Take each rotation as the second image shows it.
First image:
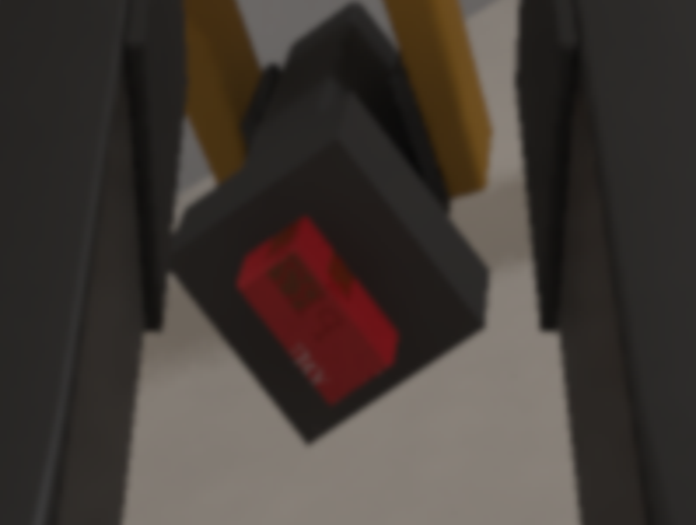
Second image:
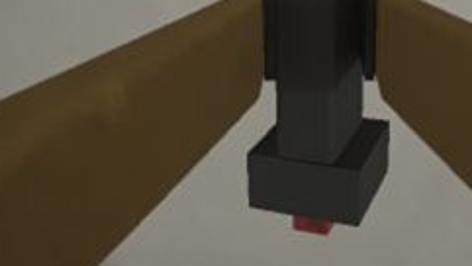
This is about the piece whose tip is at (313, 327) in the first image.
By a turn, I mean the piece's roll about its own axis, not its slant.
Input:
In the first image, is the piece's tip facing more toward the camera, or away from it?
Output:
toward
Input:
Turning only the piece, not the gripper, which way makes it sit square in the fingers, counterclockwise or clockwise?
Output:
counterclockwise
